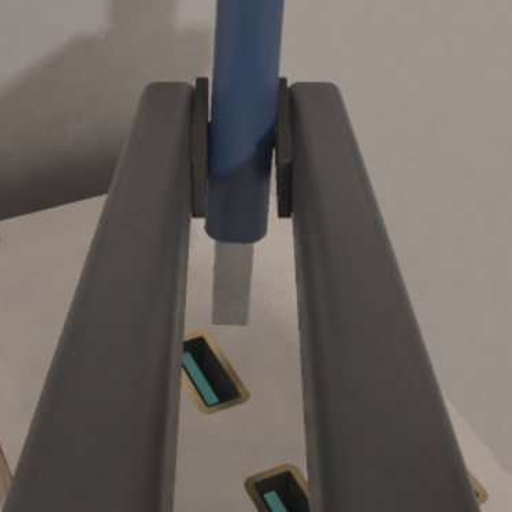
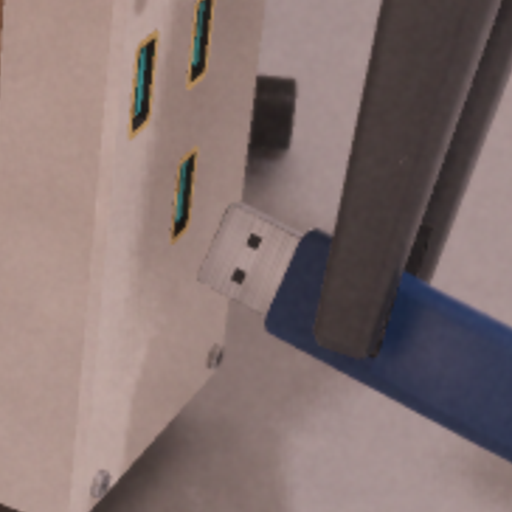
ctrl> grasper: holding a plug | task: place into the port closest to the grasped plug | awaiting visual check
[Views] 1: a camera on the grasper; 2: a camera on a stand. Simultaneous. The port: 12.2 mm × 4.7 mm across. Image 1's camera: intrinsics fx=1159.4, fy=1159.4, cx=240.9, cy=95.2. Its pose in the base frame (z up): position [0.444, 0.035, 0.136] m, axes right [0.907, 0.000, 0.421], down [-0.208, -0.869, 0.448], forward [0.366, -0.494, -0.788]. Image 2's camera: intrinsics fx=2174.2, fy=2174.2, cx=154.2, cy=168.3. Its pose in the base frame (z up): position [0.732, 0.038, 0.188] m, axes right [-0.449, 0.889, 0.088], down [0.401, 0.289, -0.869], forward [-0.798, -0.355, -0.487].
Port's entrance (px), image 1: (204, 370)
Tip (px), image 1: (230, 299)
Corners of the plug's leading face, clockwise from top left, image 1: (212, 274), (247, 276), (248, 327), (211, 325)
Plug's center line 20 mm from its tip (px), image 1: (239, 153)
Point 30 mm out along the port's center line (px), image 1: (200, 169)
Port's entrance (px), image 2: (183, 195)
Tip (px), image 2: (218, 240)
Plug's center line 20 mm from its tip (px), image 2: (340, 305)
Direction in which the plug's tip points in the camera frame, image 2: [-0.82, -0.42, 0.39]
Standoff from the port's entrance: 7.9 mm
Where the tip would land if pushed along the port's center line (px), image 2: (167, 223)
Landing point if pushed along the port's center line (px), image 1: (230, 348)
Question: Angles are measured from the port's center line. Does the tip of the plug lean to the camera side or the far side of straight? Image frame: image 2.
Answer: It leans to the far side, by 2°.
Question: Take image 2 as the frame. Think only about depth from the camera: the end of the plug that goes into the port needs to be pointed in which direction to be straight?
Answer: Toward the camera
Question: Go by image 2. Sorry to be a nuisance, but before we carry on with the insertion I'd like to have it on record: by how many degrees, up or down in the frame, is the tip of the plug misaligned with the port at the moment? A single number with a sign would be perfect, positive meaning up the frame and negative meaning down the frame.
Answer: +9°
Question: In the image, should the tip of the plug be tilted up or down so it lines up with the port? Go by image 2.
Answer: down
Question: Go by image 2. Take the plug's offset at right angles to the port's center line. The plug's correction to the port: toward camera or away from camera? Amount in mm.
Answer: Away from camera, 2.6 mm.
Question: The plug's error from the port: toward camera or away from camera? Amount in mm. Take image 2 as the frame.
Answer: Toward camera, 2.6 mm.
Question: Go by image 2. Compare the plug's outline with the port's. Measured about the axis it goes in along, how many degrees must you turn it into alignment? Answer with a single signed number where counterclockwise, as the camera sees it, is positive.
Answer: +25 degrees
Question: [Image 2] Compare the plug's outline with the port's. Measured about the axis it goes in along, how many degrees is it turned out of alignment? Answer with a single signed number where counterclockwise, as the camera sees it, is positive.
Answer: -25 degrees
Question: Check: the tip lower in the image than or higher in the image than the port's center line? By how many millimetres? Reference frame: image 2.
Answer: 4.5 mm lower
